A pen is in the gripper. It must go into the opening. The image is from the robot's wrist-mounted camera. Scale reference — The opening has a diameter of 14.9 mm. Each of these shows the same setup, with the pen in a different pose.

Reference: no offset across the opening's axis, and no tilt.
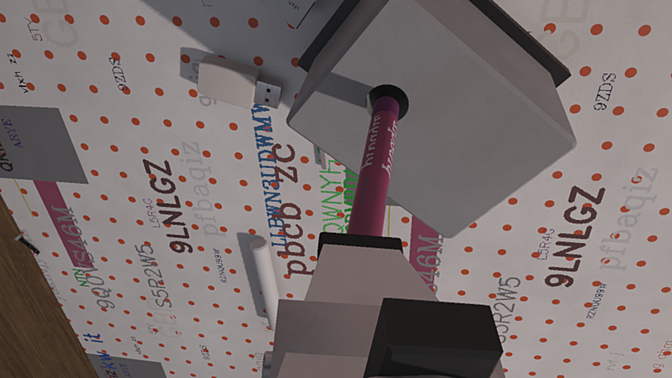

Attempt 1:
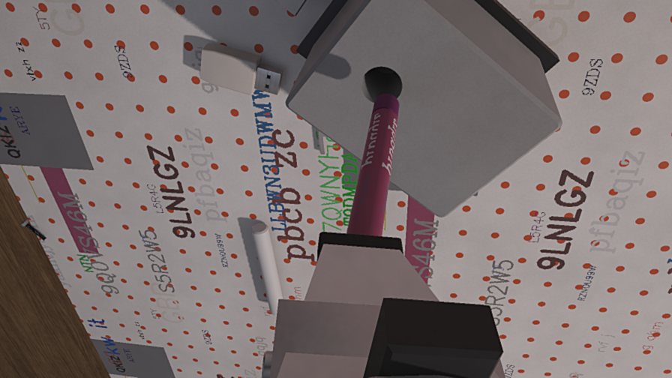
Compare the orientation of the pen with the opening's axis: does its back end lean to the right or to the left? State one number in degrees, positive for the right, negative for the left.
0
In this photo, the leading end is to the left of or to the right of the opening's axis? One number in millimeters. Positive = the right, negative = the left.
3.0
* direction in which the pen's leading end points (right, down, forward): [0.16, -0.61, 0.78]

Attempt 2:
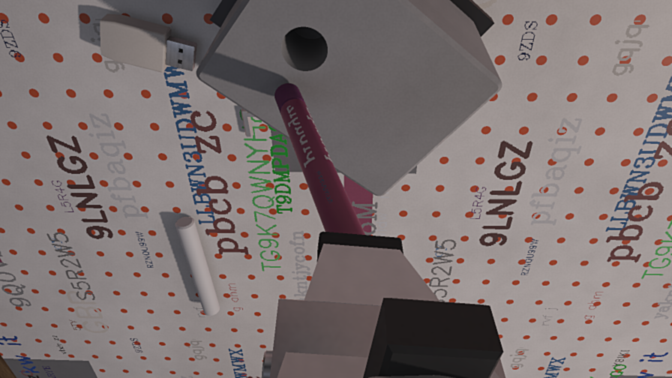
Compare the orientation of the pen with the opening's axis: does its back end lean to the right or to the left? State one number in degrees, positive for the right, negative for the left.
19
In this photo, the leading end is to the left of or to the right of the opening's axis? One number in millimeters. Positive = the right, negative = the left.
-2.5
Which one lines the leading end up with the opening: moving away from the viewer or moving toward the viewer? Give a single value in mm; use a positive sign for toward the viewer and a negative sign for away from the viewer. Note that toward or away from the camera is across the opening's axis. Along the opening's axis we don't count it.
15.1
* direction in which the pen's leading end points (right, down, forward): [-0.28, -0.64, 0.72]
